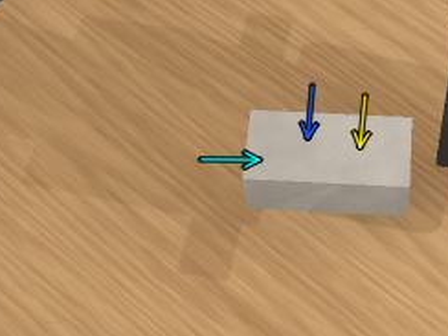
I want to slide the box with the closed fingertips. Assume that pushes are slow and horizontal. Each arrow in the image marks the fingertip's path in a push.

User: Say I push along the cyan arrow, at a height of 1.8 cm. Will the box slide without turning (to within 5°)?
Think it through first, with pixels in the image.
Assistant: The push goes from (200, 159) to (259, 159).
In the image, it goes mostly right.
The center of mass is at (328, 163).
The push's line passes through the center of mass.
Pushing right, through the center of mass, slides it with almost no turn.
Answer: Yes.
